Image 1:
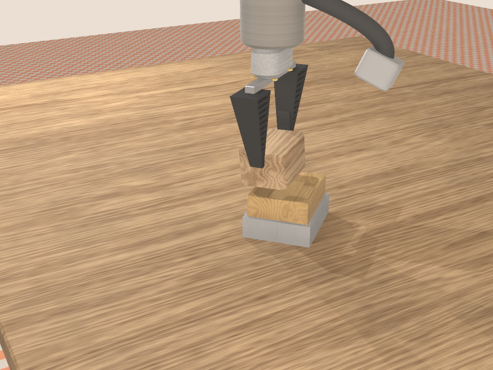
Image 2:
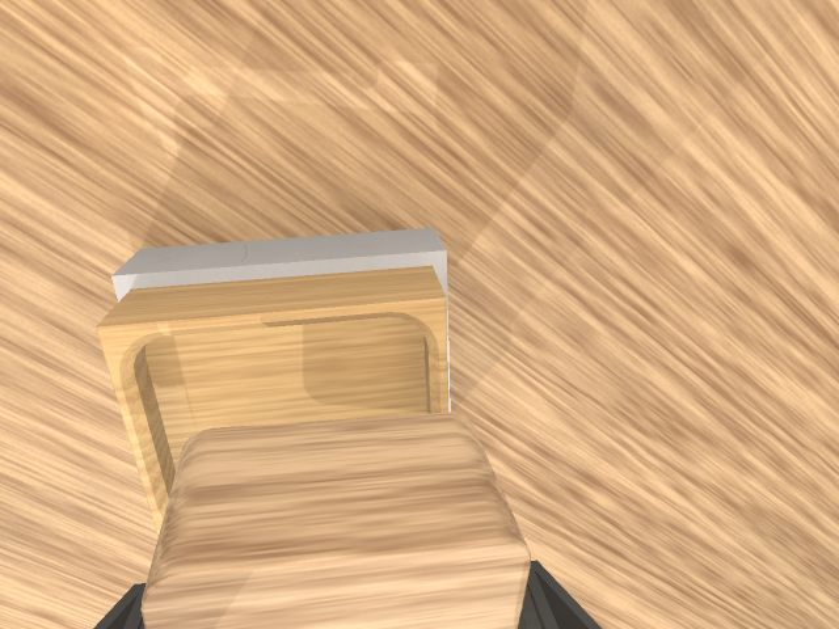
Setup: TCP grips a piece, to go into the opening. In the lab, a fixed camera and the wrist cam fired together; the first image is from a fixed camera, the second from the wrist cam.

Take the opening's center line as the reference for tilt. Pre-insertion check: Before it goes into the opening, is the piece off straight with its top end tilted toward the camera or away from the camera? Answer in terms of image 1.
Its top end is tilted 3° toward the camera.
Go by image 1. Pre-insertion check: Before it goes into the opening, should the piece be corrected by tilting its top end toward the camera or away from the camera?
Its top end should be tilted 3° away from the camera.
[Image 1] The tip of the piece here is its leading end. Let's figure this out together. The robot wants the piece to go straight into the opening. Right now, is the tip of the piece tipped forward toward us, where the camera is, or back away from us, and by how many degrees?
Back away from us, 3 degrees.
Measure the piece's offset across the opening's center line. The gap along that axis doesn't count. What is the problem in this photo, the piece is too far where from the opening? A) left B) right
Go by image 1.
A
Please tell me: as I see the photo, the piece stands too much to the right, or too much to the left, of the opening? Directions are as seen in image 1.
Too much to the left
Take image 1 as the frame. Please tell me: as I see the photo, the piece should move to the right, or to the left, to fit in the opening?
To the right
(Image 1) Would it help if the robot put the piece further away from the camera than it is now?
Yes
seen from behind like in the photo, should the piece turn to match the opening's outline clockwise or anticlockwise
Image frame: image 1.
anticlockwise
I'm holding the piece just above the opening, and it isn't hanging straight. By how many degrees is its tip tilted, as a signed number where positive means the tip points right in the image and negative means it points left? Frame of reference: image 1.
4°
